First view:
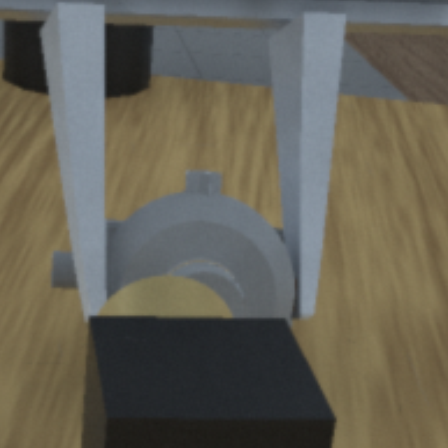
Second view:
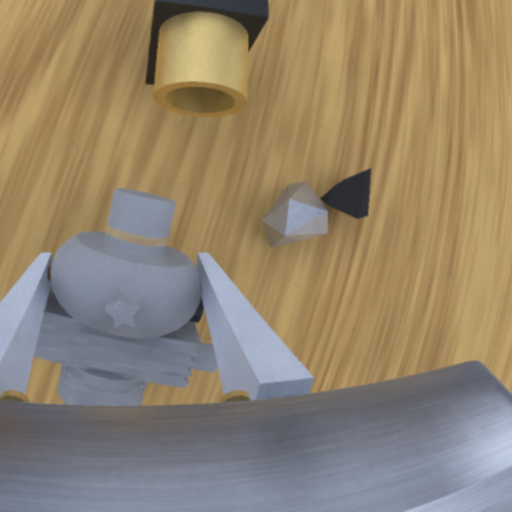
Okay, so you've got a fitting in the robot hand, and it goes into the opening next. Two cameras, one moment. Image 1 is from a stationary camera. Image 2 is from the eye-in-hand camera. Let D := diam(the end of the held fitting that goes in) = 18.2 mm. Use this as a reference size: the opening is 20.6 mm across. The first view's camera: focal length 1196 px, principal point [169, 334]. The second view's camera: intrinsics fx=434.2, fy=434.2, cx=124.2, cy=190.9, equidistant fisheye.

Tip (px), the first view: [203, 313]
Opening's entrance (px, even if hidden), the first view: [162, 344]
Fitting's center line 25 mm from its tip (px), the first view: [195, 291]
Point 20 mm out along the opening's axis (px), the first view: [149, 297]
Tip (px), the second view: [145, 194]
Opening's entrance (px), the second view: [200, 100]
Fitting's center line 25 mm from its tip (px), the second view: [127, 276]
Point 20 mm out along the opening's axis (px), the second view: [195, 167]
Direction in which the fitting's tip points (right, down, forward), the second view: [0.21, -0.97, -0.09]
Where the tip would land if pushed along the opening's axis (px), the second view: [154, 103]
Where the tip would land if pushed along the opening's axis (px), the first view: [227, 377]
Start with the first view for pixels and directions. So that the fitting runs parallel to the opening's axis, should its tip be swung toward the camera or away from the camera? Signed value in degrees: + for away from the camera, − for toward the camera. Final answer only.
15
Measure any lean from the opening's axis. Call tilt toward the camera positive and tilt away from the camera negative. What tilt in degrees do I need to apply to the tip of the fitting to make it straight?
-15°
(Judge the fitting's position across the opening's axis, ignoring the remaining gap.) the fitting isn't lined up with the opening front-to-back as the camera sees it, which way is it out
back, away from the camera
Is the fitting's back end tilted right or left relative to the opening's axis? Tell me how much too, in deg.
1° right
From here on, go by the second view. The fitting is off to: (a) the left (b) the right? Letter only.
a
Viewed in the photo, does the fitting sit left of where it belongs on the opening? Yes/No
Yes
